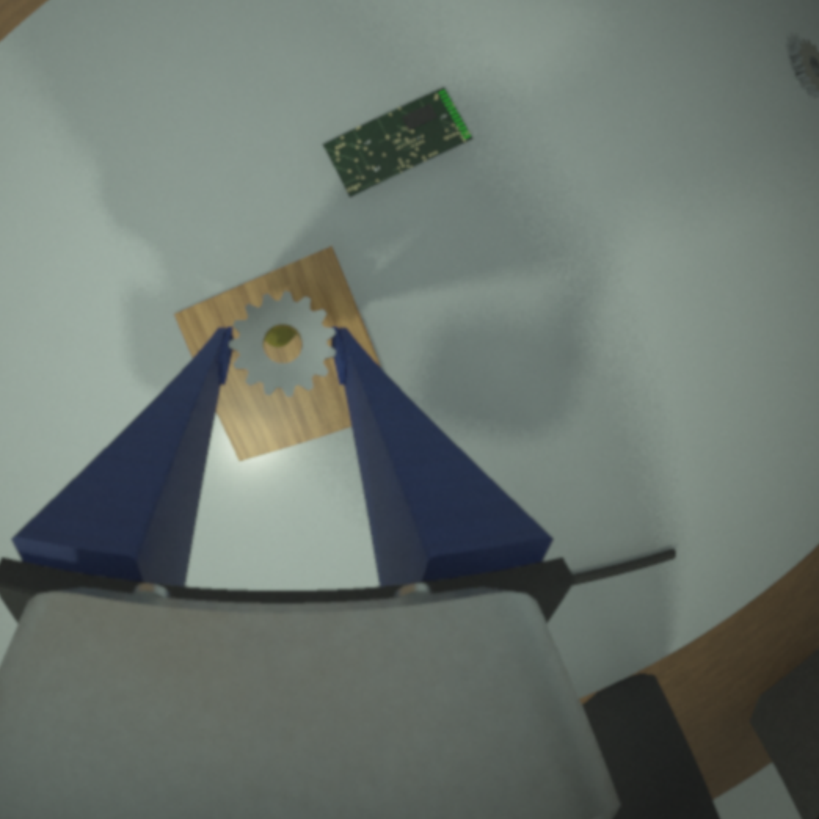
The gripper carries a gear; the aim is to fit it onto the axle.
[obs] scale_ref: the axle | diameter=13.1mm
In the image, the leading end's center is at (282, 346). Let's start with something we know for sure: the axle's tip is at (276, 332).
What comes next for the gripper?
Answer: Swing the gear's back end 11° left and 18° down in the image, pivoting on its leading end. Shift the gear 5 mm left and 3 mm up in the image. Then slide it straight on.
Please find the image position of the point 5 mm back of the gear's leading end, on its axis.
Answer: (282, 345)
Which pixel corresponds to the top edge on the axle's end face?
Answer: (276, 320)
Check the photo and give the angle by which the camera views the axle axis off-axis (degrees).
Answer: 16°
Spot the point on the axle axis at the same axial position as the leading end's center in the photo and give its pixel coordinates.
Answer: (268, 338)
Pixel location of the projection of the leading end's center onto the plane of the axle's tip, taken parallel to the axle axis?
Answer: (289, 339)
